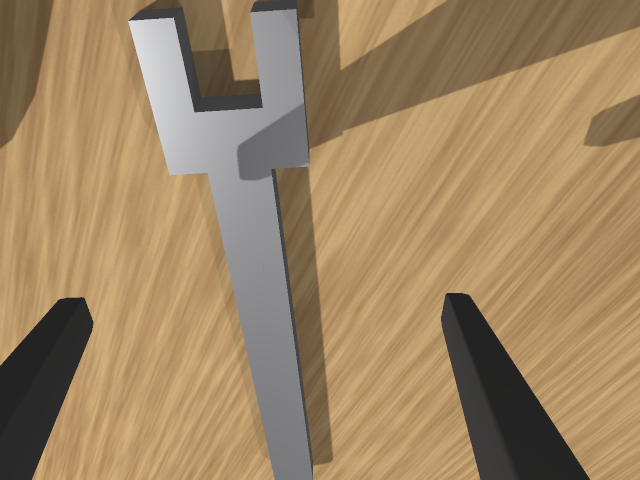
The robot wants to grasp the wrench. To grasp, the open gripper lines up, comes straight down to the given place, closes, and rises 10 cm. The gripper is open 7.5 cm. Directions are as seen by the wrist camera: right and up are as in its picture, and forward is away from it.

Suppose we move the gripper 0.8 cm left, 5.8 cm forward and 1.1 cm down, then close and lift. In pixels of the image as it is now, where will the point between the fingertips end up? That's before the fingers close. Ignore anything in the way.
(261, 319)

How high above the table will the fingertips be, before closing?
0.5 cm

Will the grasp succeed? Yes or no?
Yes
